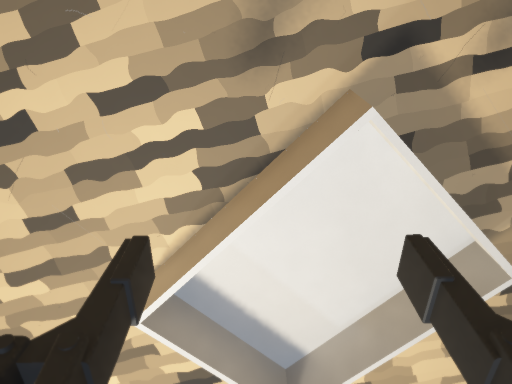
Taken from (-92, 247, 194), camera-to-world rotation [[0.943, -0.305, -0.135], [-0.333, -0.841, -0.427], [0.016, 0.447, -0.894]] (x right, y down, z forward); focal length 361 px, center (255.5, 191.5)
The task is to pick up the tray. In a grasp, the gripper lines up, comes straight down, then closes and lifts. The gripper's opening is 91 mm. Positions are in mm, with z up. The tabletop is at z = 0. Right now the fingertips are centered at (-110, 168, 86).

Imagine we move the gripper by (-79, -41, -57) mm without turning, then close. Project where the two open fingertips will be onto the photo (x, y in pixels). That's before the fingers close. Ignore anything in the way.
(85, 288) and (240, 287)

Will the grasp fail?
No

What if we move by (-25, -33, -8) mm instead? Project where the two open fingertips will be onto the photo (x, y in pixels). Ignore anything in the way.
(140, 319) and (349, 318)

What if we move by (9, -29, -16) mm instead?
(210, 279) and (418, 278)

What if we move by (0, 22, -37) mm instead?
(149, 165) and (360, 165)

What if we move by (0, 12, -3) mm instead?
(138, 226) and (392, 225)

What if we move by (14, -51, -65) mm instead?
(242, 249) and (397, 248)

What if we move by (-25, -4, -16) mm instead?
(111, 257) and (327, 255)

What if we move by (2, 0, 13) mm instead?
(148, 278) and (419, 276)
